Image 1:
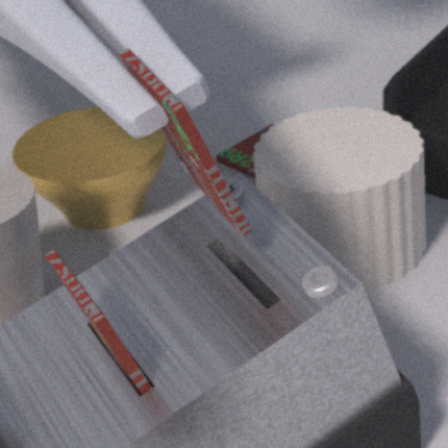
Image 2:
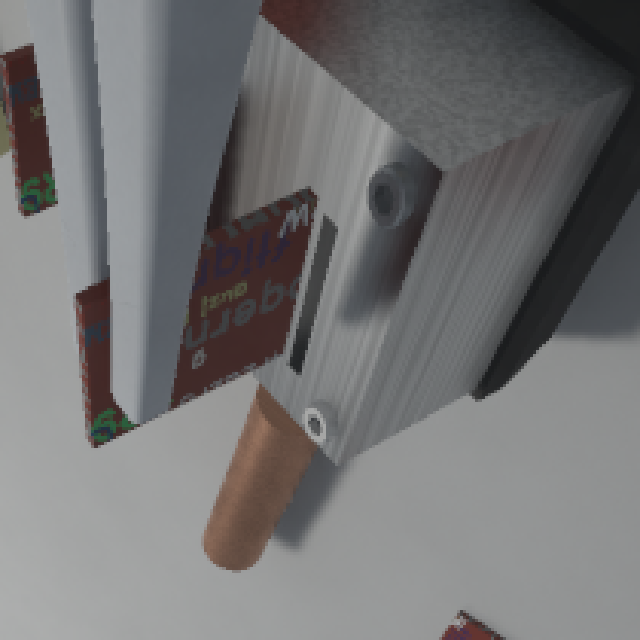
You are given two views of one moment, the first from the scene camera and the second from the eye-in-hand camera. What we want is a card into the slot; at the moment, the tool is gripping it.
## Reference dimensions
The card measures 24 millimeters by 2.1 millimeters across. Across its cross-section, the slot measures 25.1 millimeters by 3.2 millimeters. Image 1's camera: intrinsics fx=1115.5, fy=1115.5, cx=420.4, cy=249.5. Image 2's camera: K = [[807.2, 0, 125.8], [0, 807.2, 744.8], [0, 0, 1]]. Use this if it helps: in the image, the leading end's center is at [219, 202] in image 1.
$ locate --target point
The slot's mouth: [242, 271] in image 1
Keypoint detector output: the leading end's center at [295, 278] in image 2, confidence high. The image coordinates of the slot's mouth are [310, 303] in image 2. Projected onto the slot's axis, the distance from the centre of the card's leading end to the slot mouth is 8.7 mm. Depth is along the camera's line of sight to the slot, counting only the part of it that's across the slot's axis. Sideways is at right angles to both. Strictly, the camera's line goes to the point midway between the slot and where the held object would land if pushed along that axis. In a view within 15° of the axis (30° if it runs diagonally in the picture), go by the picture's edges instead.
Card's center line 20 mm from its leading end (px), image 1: [178, 128]
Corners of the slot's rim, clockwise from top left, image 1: [206, 246], [219, 237], [281, 299], [267, 309]
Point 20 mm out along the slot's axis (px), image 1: [204, 196]
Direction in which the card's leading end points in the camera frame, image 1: [0.25, 0.64, 0.72]
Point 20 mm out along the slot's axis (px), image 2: [199, 358]
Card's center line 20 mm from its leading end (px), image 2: [166, 341]
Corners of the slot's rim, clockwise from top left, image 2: [323, 214], [338, 228], [299, 377], [288, 364]
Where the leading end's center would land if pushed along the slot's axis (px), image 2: [347, 253]
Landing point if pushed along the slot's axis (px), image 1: [235, 234]
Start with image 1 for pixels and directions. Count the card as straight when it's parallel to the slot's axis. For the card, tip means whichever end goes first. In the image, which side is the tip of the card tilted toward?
Right
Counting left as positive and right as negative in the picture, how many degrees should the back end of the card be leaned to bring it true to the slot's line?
-2°
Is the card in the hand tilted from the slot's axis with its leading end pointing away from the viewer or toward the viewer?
Away
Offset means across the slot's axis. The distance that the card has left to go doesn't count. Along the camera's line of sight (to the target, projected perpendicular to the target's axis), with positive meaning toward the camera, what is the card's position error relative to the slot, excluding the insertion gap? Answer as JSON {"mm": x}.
{"mm": -11.2}
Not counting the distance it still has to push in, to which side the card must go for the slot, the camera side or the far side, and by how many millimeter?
To the camera side, 11.2 mm.
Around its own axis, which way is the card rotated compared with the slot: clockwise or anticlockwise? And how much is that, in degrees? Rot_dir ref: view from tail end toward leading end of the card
2° clockwise
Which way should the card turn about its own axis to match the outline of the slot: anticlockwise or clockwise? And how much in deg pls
2° anticlockwise
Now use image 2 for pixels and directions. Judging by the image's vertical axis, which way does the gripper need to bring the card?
Down
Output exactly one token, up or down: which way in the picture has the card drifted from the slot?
up
